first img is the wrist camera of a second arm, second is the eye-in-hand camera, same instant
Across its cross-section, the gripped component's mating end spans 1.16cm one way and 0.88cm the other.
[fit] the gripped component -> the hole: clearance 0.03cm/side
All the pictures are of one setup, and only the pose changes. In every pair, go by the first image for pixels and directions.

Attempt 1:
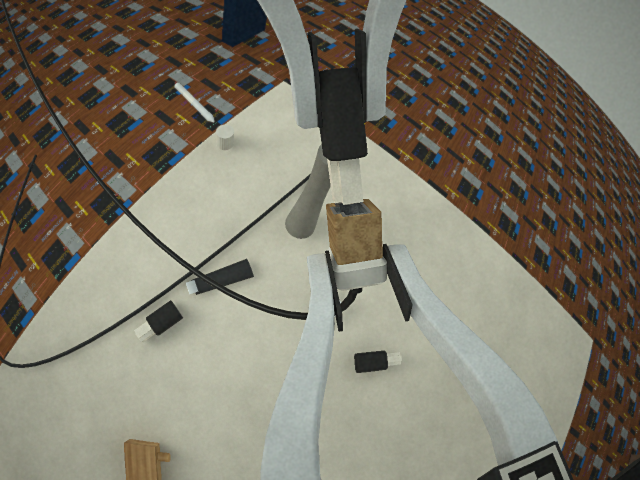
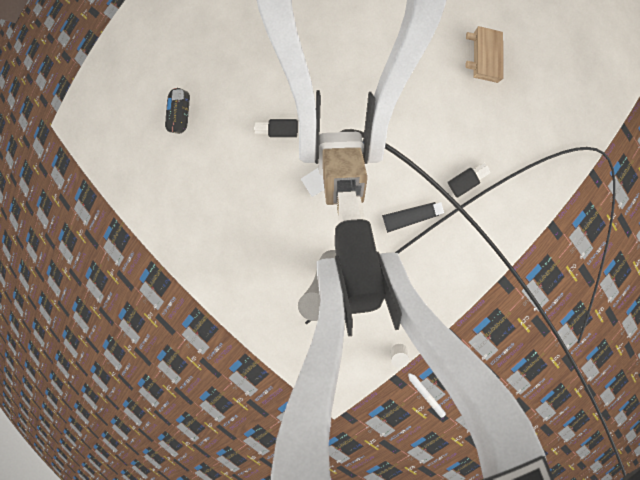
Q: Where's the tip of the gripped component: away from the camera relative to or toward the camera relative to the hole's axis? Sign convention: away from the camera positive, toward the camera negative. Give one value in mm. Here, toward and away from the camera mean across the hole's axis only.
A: 4.1
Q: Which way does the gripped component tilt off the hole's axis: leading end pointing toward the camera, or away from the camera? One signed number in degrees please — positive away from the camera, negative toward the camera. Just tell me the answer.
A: -1

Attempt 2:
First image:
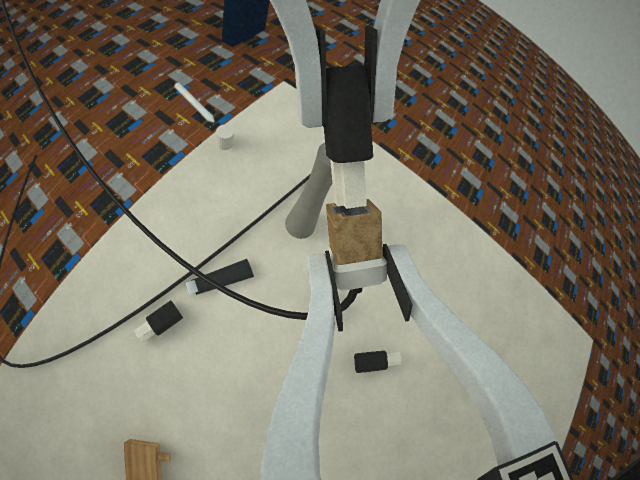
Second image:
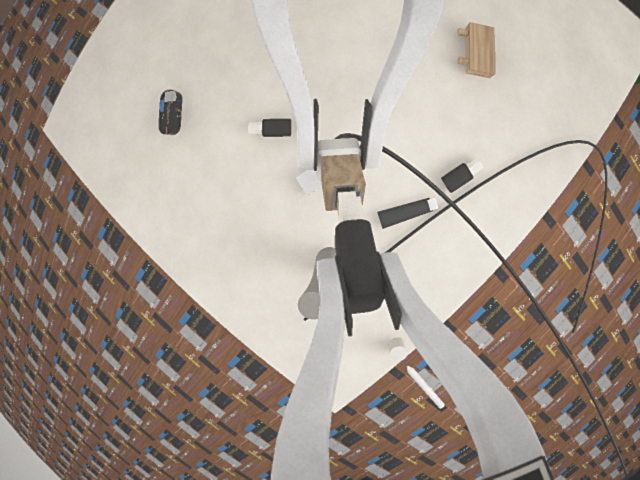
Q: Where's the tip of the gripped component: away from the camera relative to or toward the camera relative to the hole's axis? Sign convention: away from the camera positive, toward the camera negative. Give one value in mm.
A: 0.0
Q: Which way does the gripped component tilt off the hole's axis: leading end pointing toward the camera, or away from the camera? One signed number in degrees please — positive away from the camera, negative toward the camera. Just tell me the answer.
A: 0

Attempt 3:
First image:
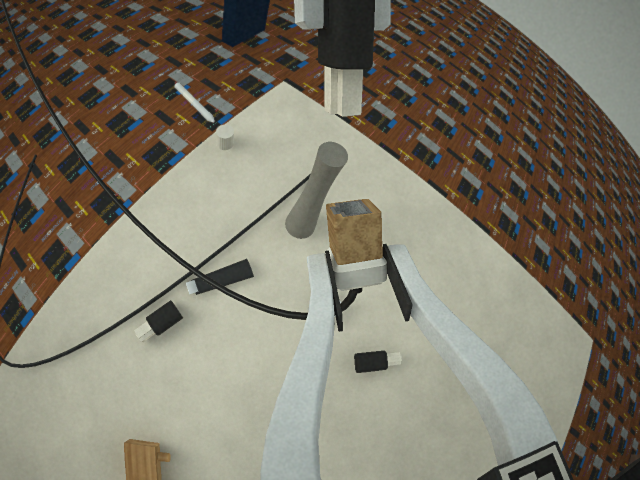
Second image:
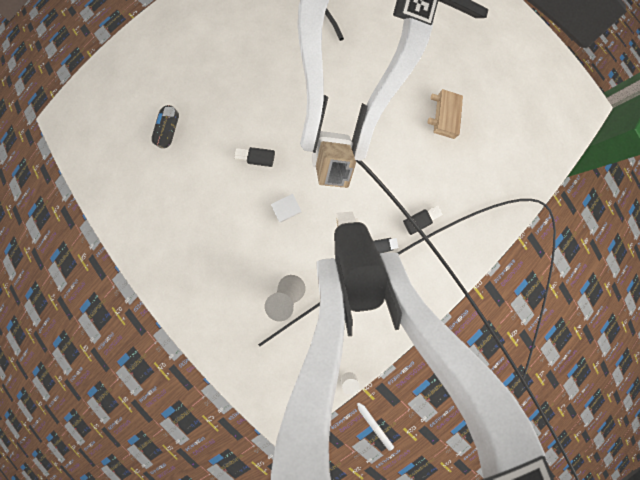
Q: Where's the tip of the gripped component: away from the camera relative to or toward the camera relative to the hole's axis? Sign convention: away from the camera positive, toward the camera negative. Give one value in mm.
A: 4.5
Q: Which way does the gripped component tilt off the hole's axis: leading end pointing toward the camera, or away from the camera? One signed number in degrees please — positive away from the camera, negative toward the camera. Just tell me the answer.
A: 13

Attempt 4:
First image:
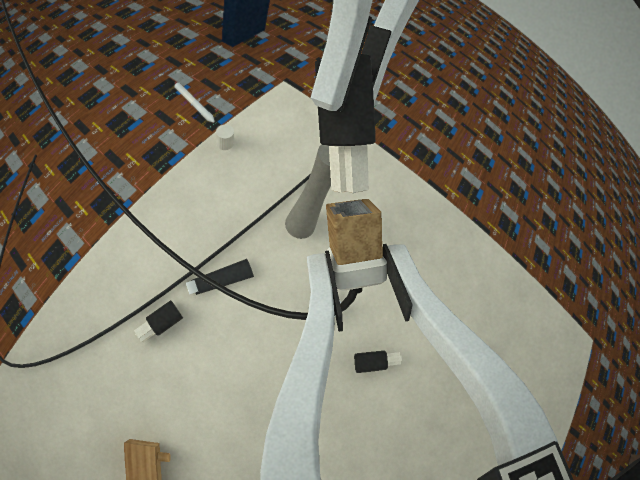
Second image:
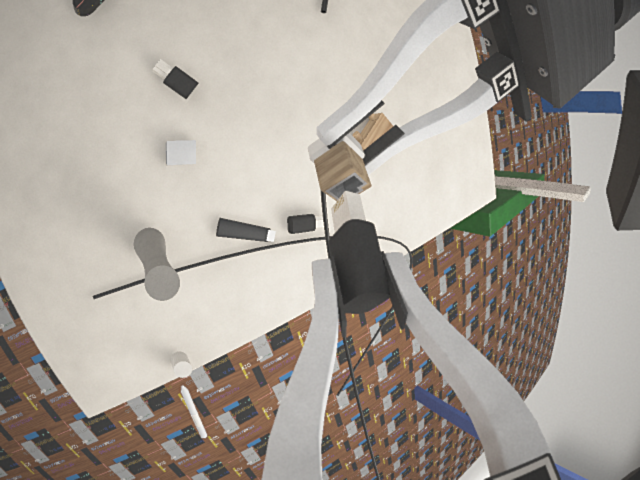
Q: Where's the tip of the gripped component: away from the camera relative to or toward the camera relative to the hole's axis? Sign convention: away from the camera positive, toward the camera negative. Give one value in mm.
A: 2.1
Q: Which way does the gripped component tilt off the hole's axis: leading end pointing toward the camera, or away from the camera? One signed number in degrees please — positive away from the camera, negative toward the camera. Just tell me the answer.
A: -3

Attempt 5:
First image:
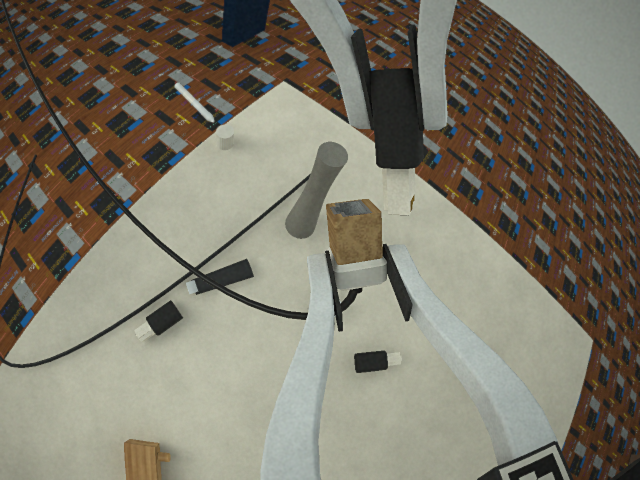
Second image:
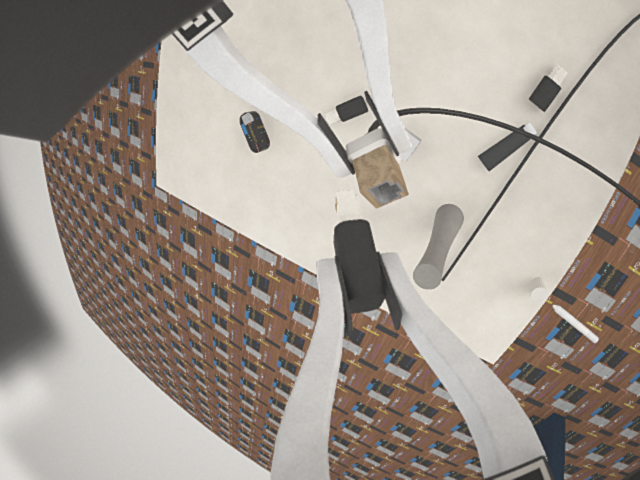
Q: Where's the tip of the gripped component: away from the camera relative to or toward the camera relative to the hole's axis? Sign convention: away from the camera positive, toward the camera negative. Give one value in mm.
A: -3.2
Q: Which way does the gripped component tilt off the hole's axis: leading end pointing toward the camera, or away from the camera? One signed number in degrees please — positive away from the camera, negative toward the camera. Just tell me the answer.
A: 1

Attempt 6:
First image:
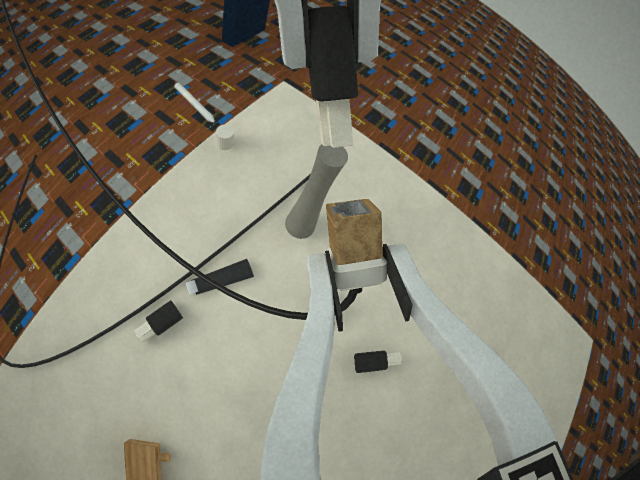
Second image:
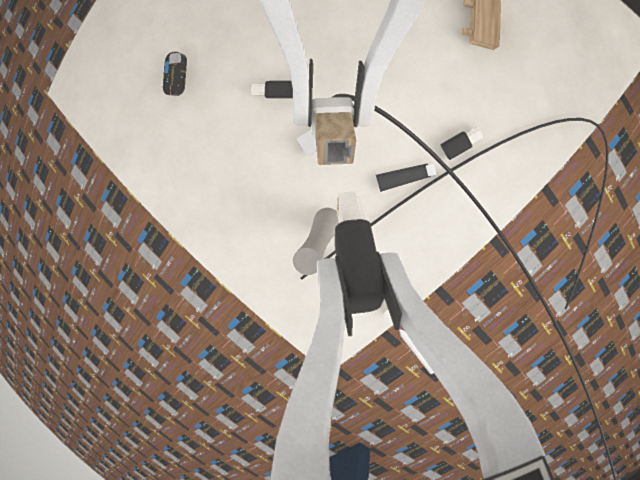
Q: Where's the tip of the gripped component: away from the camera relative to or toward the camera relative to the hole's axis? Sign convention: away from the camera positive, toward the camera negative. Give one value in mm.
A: 4.4
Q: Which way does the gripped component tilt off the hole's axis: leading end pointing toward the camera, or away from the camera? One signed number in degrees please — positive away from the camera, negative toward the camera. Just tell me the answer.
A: 6
